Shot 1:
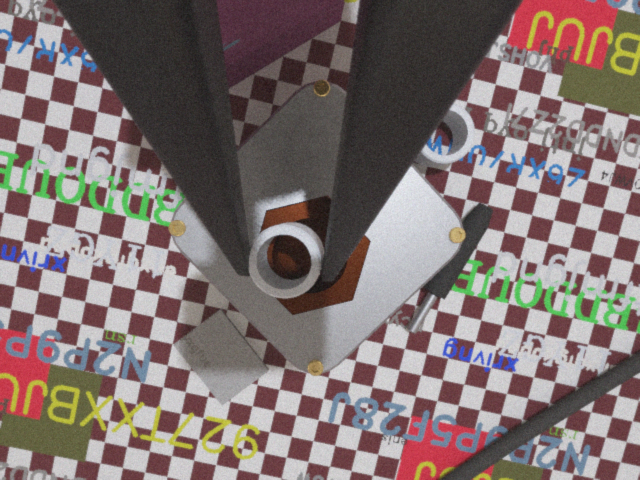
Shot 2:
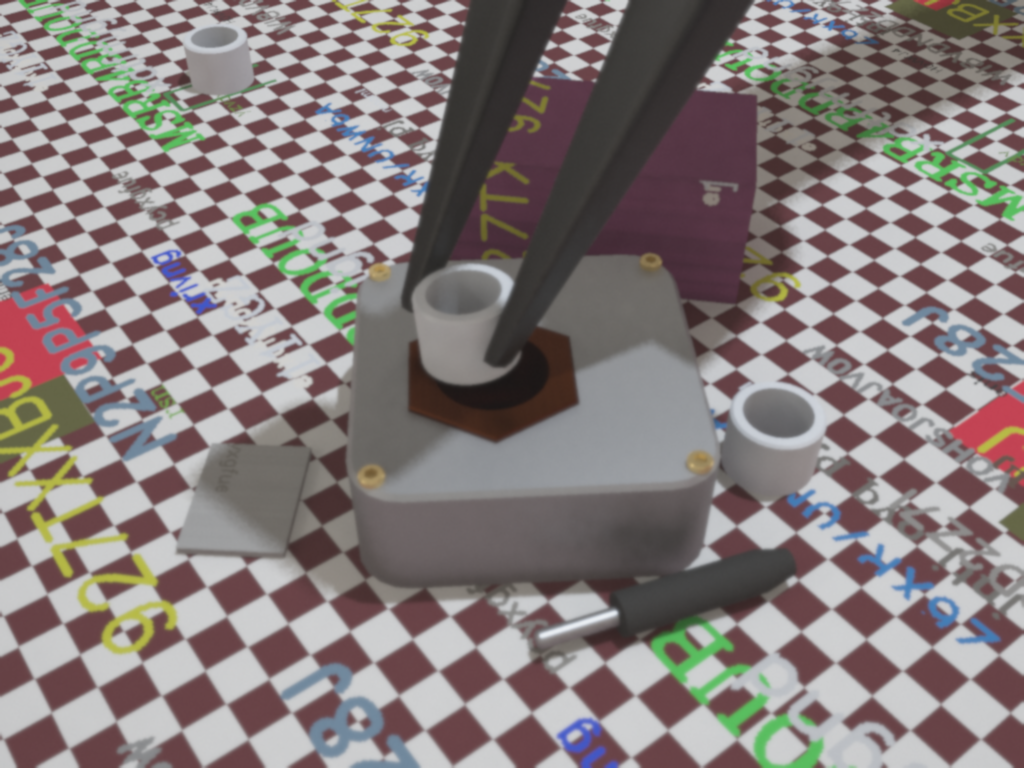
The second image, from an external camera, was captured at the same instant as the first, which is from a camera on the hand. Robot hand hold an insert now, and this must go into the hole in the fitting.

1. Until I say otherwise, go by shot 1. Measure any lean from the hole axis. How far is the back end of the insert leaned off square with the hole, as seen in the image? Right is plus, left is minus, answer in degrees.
-6°
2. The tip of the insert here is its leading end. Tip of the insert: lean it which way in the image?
Left
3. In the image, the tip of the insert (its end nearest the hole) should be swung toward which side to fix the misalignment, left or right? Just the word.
left
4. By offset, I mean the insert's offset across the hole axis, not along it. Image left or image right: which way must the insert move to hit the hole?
Image right
